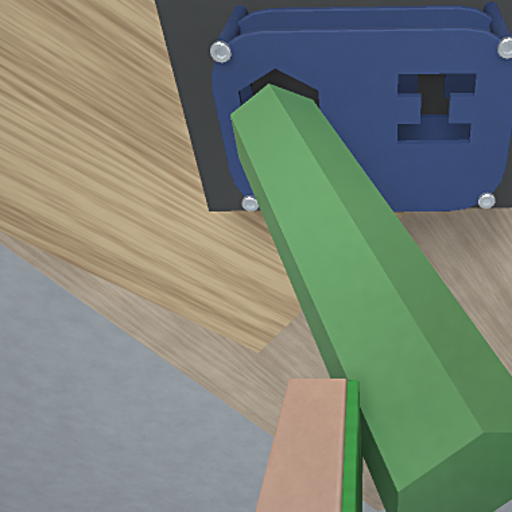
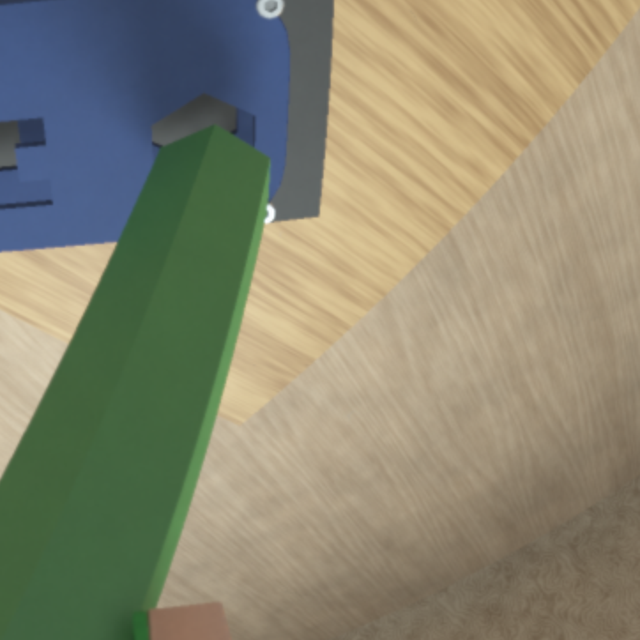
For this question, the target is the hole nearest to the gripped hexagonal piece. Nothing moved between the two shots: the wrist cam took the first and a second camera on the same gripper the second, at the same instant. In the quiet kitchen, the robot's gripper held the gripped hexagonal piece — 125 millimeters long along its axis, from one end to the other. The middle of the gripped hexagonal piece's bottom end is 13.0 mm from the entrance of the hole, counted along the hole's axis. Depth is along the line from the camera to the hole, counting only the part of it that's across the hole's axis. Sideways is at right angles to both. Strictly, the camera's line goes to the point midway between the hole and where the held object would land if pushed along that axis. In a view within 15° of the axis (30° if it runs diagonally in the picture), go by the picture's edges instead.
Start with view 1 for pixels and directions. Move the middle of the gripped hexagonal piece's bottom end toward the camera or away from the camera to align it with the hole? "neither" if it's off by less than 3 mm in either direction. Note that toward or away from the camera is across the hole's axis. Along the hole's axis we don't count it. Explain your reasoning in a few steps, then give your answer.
View 1: tip at [275, 129], hole at [281, 112]
View 2: tip at [214, 179], hole at [204, 147]
Let g be the gap along the axis, d the offset away from view 1's camera, and s the offset to the right in view 1
s ≈ -0.3 mm
In view 1 it looks 5.3 mm out along the axis: 0.47 g + 0.88 d = 5.3
In view 2 it looks 7.6 mm out along the axis: 0.52 g - 0.67 d - 0.53 s = 7.6
Solving: g = 13.1 mm, d = -1.0 mm
Answer: neither
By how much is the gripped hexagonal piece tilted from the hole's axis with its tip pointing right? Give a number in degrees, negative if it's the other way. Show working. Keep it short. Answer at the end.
Tip at [275, 129]
50 mm back along its center line: [324, 218]
If it were straight, that would be at [248, 231]
The difference has a component of 69.8 px right
At about 4.19 px/mm, that's 69.8 / 4.19 = 16.7 mm
Its rear end leans asin(16.7 / 50) = 20° that way, so its tip points left
Answer: -20
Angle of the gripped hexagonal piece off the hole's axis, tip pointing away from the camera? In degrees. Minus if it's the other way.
9
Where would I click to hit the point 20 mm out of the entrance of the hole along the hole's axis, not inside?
[272, 143]
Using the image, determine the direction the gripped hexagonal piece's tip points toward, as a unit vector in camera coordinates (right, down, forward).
[-0.36, -0.60, 0.71]
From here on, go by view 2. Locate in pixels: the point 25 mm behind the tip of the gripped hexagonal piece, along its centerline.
[192, 247]
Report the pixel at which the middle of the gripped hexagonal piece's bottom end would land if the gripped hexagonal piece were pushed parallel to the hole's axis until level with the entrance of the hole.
[204, 151]
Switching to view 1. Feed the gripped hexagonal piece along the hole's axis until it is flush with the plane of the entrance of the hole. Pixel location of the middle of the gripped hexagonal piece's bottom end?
[280, 109]
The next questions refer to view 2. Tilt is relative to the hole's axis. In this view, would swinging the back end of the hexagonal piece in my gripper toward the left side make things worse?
Yes
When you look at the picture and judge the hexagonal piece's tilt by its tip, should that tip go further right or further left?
The tip should go further left.
